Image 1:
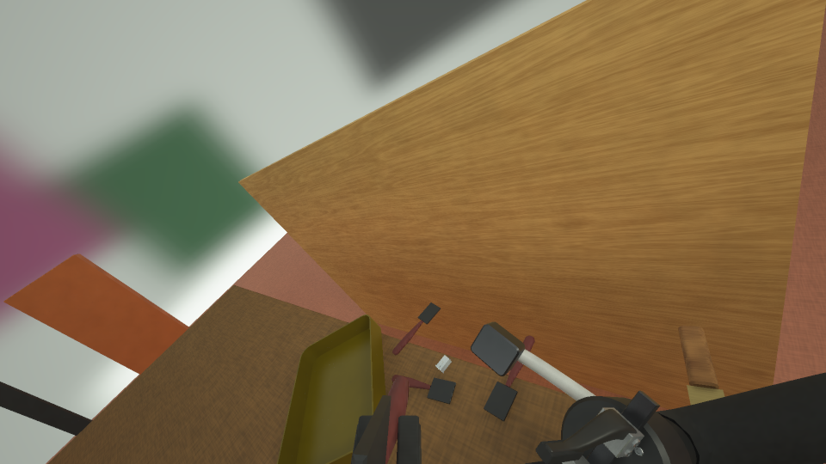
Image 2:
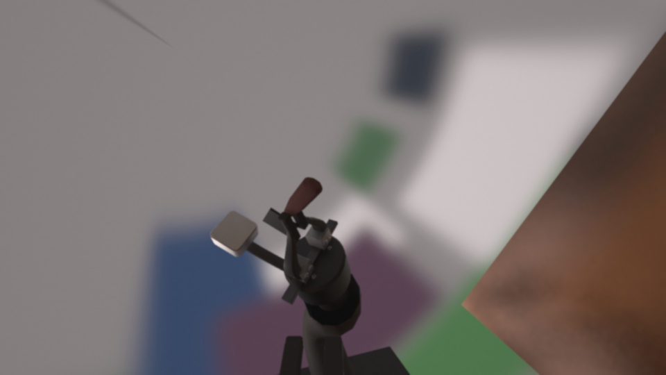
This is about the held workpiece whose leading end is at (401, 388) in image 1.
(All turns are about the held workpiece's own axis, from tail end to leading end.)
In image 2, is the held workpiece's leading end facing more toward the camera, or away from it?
toward
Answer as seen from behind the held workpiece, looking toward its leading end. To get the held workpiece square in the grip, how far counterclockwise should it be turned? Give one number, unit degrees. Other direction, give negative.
4
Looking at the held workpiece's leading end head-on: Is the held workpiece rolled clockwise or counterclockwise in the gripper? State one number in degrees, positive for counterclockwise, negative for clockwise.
4
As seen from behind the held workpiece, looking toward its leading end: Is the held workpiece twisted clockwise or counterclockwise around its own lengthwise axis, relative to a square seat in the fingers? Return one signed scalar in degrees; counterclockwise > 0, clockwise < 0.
-4
